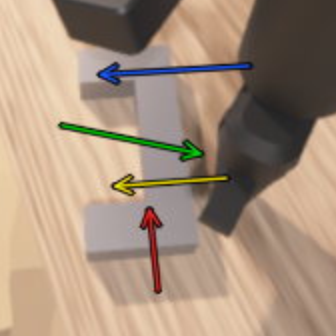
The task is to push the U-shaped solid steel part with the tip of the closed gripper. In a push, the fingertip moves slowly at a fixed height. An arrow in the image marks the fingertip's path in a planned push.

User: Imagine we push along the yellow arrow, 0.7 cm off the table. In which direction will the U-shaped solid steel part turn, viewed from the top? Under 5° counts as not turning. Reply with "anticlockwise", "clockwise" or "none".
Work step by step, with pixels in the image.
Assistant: The push goes from (226, 178) to (115, 186).
In the image, it goes mostly left.
The center of mass is at (142, 143).
The push's line passes below the center of mass.
Pushing left, below the center of mass, turns it clockwise.
Answer: clockwise
